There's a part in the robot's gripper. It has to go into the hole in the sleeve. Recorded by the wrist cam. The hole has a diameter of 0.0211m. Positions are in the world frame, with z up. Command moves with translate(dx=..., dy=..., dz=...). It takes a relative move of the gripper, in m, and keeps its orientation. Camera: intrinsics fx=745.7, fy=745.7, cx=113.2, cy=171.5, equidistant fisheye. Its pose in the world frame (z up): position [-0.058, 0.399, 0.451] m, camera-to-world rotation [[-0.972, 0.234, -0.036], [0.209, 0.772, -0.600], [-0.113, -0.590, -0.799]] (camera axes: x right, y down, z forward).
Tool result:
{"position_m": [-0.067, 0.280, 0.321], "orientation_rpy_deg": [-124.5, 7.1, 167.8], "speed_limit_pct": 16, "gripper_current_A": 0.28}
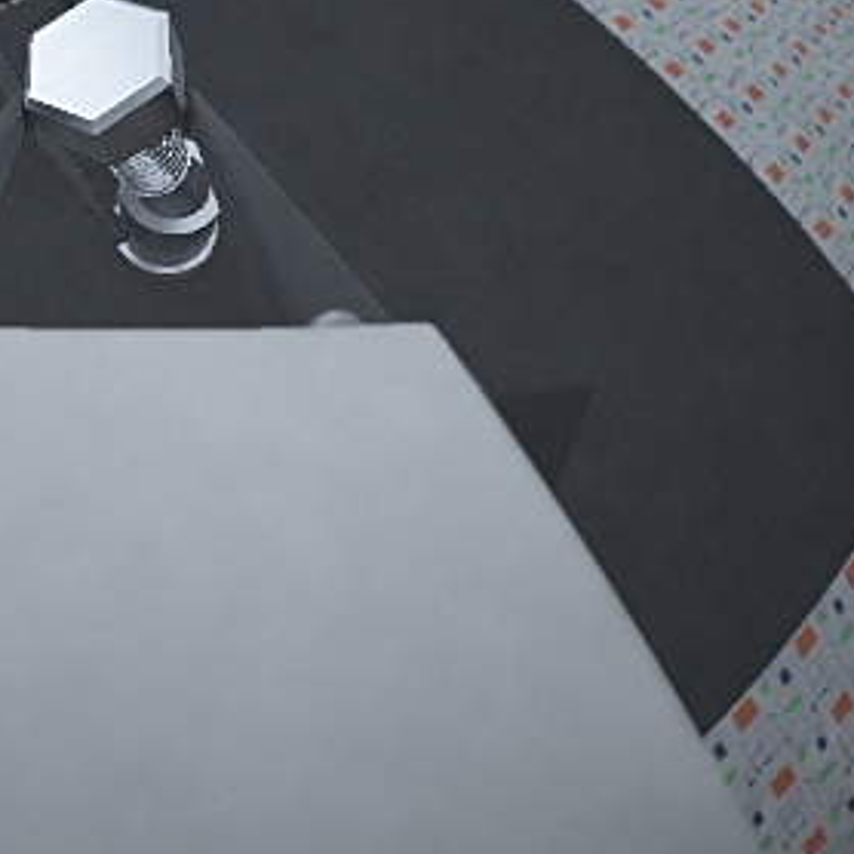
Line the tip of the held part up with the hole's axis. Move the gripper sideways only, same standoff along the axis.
translate(dx=-0.005, dy=0.003, dz=-0.001)
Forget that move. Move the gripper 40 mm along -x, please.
translate(dx=-0.040, dy=0.000, dz=0.000)
